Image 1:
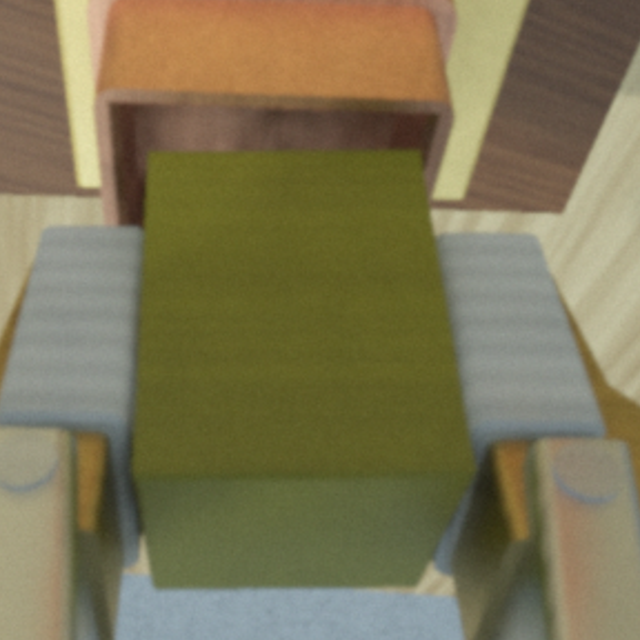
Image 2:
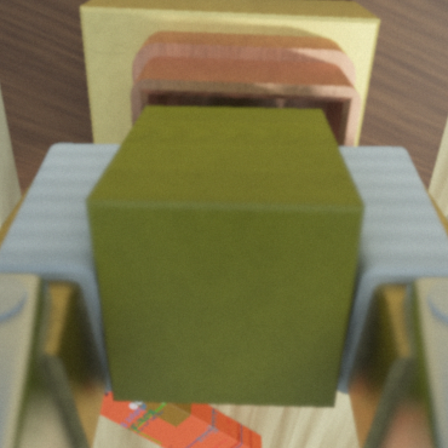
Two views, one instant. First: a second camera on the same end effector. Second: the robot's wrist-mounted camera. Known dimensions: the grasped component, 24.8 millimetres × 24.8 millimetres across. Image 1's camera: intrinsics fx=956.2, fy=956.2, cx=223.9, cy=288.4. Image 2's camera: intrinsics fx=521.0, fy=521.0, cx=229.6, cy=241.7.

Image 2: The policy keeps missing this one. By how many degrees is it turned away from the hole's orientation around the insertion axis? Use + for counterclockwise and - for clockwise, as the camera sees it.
2°

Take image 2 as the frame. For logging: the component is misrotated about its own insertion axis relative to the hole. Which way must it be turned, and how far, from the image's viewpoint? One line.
clockwise 2 degrees

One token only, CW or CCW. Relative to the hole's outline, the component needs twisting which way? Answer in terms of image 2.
CW

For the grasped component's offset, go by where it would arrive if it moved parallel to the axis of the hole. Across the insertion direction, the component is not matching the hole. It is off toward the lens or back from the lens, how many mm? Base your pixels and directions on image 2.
Toward the lens, 0.8 mm.

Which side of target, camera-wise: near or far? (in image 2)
Near.

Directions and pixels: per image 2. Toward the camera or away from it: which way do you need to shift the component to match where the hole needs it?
Away

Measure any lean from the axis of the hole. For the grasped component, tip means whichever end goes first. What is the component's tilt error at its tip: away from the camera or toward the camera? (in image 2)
The tip is off by 3° away from the camera.

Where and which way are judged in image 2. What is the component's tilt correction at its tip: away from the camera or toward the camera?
The tip needs 3° toward the camera.

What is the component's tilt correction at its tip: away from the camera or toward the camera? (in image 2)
The tip needs 3° toward the camera.

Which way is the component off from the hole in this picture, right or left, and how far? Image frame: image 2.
Left, 1.4 mm

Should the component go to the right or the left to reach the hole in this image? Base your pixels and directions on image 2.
The right

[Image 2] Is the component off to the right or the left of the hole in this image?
The left
